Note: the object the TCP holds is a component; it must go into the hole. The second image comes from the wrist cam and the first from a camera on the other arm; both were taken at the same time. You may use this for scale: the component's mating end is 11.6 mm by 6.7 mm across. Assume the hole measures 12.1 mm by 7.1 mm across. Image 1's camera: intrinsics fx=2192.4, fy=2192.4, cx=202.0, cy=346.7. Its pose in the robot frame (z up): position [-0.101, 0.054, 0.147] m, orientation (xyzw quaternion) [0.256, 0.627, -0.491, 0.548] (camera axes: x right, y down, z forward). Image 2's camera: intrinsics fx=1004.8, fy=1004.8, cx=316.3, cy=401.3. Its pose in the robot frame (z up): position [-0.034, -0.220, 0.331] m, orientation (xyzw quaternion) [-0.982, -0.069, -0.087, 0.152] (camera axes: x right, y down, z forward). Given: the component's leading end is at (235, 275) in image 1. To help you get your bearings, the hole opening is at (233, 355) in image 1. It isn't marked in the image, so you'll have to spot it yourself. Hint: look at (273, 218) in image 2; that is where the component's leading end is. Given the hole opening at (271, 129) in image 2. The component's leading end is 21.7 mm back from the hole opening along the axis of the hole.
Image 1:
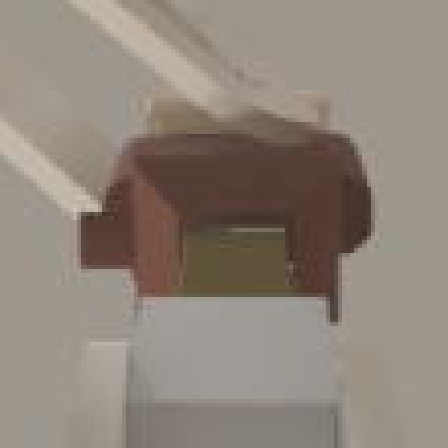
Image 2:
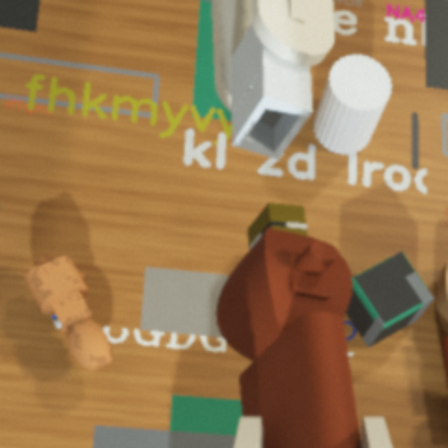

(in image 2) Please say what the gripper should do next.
Tilt the component's rear end 4 deg left and 2 deg to the near side, pivoting on its tip. Then push it straight in.
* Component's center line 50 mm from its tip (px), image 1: (238, 178)
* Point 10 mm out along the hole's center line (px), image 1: (233, 316)
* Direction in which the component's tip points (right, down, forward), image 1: [-0.02, 0.25, -0.97]
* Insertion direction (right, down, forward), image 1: [-0.02, 0.34, -0.94]
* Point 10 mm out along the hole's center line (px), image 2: (272, 169)
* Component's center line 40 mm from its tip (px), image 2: (296, 413)
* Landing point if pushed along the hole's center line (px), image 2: (270, 129)
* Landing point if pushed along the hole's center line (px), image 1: (235, 355)
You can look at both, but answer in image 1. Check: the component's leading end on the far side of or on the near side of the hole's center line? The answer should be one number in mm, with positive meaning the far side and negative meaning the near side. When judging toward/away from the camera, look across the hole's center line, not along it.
-0.1
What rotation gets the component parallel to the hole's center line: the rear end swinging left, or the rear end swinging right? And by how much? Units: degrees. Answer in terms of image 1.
0 deg
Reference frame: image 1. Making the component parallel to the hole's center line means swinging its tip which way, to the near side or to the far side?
Far side
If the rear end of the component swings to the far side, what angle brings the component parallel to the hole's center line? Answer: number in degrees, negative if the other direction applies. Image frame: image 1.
-5
